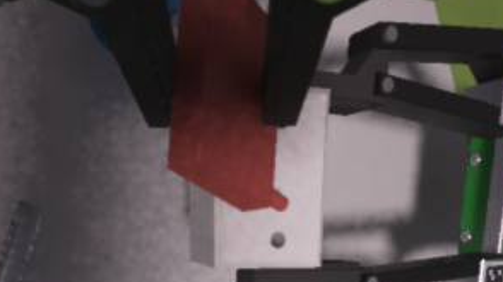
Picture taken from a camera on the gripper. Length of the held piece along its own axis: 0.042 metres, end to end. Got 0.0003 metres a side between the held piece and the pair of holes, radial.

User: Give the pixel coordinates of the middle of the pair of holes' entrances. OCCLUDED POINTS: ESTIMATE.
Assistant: (279, 181)
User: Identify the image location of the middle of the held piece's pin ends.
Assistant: (286, 145)
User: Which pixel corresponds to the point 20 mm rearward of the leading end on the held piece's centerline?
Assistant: (247, 110)
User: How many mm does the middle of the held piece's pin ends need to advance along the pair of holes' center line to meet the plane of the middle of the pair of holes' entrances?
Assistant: 6.0 mm
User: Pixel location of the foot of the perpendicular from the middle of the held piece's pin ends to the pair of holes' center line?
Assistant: (288, 179)
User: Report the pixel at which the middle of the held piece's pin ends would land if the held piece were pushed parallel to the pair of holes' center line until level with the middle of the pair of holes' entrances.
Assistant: (278, 148)
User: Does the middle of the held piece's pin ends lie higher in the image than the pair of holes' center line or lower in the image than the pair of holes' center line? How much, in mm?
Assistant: 8.6 mm higher
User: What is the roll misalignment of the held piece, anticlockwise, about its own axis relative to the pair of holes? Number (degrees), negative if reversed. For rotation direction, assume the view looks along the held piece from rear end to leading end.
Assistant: -1
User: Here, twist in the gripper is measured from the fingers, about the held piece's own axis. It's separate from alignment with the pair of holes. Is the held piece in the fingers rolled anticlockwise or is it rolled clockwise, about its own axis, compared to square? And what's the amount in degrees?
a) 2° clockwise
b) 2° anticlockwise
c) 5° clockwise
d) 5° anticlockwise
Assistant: c
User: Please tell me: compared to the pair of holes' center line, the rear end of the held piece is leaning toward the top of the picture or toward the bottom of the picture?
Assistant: Up
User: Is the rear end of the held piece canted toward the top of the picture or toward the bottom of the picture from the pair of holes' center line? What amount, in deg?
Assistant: 29° up
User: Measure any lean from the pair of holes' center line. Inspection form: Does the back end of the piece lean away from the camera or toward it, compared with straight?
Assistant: The back end leans 49° toward the camera.
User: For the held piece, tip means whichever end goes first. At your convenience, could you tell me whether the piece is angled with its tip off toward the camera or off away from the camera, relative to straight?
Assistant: Away
